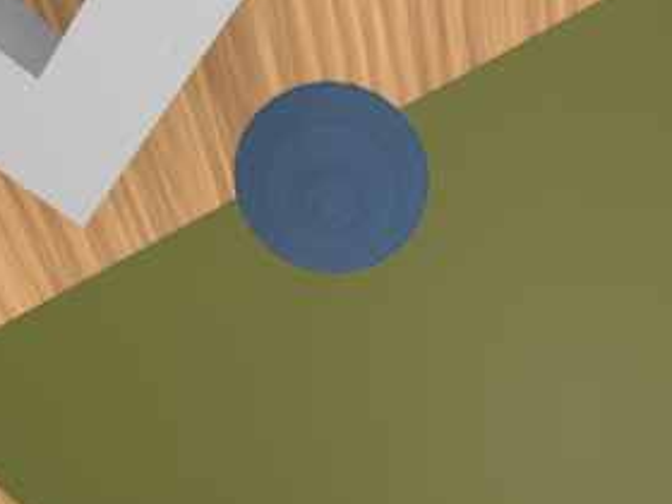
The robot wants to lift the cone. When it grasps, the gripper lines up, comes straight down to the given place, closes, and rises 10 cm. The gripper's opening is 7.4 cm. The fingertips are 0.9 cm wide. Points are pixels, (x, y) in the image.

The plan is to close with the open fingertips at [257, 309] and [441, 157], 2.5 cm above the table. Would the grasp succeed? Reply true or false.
false
